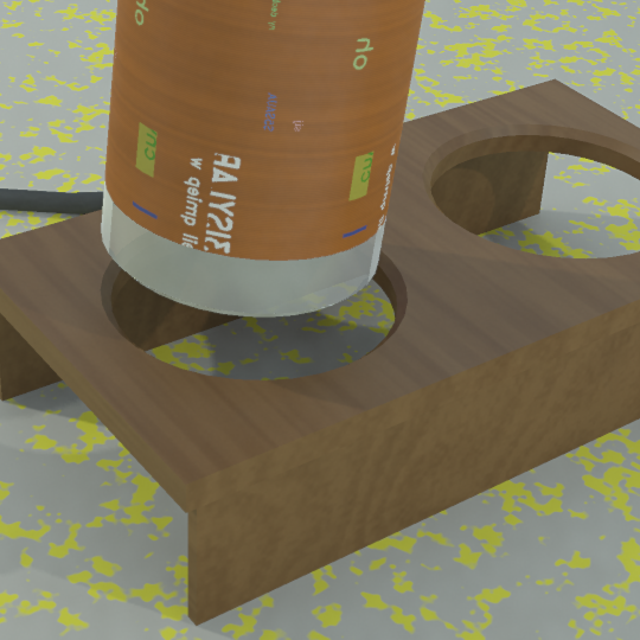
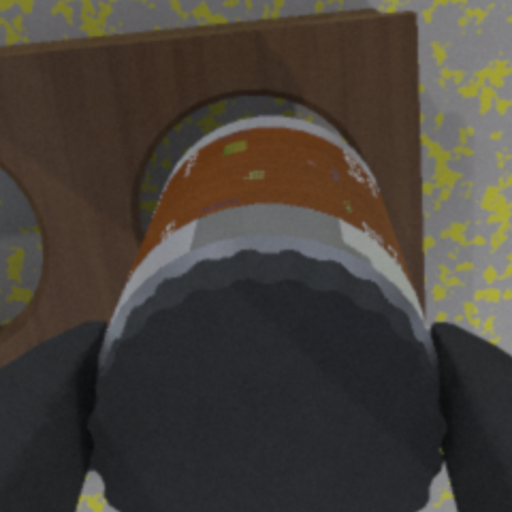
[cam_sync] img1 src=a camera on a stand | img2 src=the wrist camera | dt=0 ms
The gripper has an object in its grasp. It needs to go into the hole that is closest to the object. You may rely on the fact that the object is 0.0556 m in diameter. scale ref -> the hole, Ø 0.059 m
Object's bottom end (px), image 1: [240, 248]
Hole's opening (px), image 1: [255, 288]
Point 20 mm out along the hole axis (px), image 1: [258, 204]
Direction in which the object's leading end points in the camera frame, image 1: [-0.16, 0.84, 0.51]
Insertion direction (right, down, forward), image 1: [-0.08, 0.82, 0.57]
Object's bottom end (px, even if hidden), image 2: [271, 226]
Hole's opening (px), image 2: [254, 212]
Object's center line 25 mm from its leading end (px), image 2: [271, 261]
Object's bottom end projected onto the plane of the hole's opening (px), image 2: [267, 213]
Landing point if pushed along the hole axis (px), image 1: [239, 291]

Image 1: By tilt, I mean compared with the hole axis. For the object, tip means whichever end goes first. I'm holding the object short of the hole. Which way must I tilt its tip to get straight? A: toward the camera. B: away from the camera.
B

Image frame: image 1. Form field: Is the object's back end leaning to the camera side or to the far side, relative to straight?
The back end leans 3° to the far side.

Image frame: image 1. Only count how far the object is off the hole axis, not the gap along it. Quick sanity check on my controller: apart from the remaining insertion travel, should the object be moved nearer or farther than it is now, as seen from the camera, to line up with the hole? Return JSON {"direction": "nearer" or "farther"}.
{"direction": "farther"}

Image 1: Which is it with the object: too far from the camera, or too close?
Too close to the camera, 1.3 mm.

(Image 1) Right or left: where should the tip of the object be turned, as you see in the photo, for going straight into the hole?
right
